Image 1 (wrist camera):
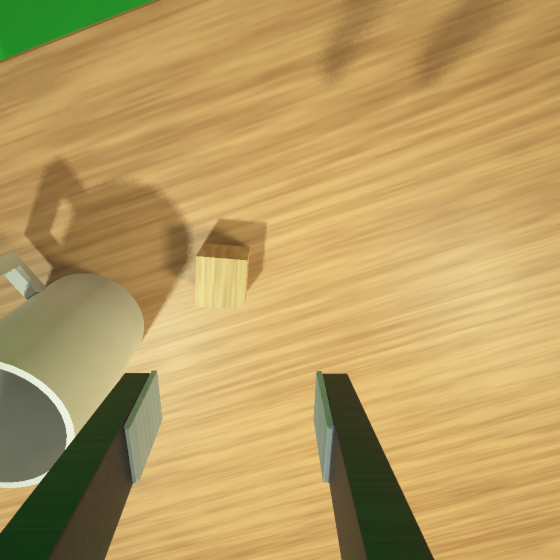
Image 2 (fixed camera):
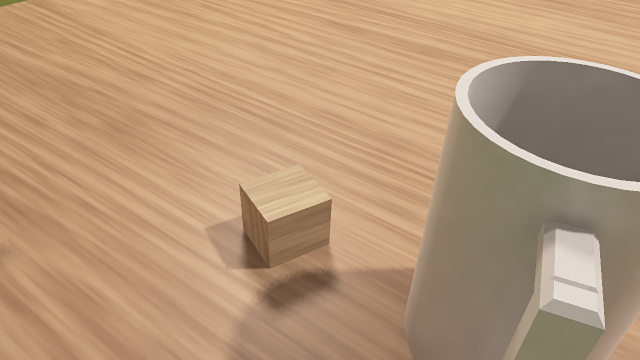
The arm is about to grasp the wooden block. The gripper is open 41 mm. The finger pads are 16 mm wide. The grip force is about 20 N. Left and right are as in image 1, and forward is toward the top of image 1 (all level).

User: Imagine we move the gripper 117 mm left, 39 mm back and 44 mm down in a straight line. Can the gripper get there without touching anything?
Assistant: Yes
